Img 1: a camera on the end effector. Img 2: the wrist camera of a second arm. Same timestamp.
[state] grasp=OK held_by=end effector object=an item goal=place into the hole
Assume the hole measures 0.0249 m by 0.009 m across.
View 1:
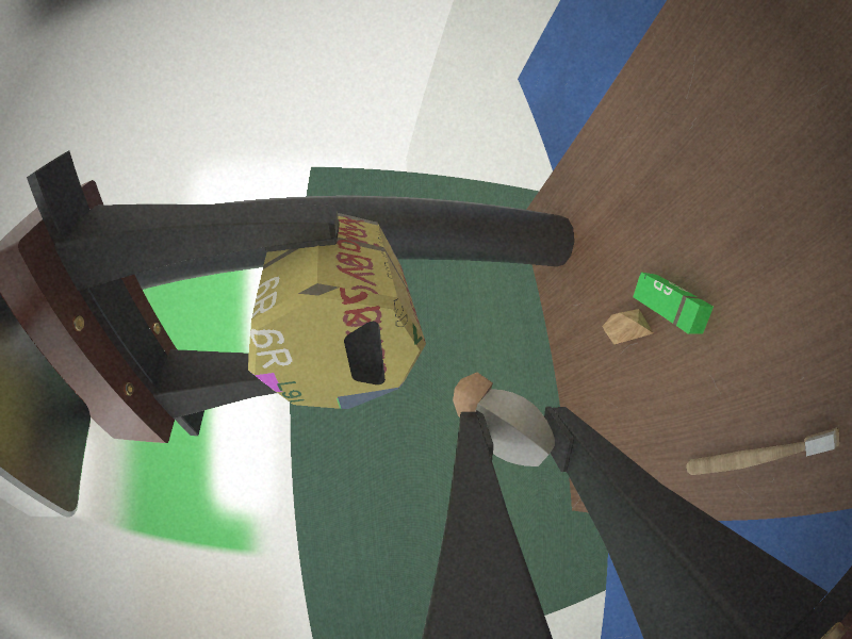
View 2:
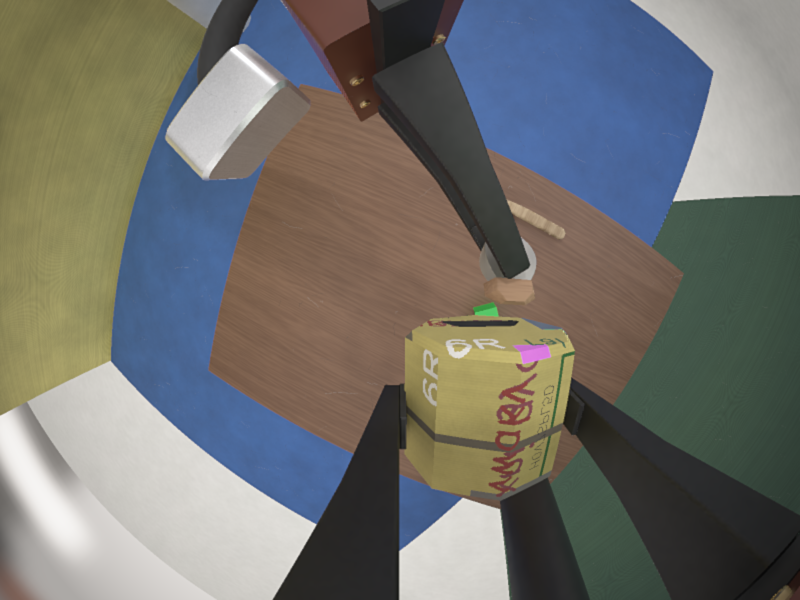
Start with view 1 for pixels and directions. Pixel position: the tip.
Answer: (456, 391)

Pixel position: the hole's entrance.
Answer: (365, 358)

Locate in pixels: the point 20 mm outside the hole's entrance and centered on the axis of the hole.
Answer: (376, 426)

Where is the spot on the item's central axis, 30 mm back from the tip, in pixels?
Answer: (537, 449)

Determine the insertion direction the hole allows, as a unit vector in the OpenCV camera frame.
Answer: [-0.23, -0.67, 0.70]

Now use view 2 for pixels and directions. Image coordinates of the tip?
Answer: (514, 303)

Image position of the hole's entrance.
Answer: (483, 323)

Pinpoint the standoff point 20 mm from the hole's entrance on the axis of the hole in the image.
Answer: (485, 256)

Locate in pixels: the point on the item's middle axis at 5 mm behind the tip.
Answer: (512, 291)

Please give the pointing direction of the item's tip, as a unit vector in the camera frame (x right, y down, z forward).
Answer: [-0.03, 0.89, -0.45]

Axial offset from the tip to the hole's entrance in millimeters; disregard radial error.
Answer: 2.5 mm

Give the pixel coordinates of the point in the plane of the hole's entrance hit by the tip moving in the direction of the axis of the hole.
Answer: (514, 309)

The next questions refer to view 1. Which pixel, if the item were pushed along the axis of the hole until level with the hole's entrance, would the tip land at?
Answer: (454, 384)

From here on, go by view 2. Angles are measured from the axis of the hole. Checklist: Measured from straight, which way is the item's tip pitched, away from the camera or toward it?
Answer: The tip is pitched 34° toward the camera.

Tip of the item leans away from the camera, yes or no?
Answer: No

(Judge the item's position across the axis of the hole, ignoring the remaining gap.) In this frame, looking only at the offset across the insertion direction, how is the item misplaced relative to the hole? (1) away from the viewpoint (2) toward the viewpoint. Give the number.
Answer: 1

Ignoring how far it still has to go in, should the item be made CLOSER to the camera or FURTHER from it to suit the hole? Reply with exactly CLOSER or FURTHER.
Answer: CLOSER

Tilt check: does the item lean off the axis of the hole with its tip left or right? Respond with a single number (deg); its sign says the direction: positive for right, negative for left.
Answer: 9

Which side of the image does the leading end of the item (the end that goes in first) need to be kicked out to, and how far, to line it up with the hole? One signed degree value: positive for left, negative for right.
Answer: 9°

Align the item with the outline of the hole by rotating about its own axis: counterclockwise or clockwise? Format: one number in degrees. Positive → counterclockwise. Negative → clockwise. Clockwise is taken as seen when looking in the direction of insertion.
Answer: -3

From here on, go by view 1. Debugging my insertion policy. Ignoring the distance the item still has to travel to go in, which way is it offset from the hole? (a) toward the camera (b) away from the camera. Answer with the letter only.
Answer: b
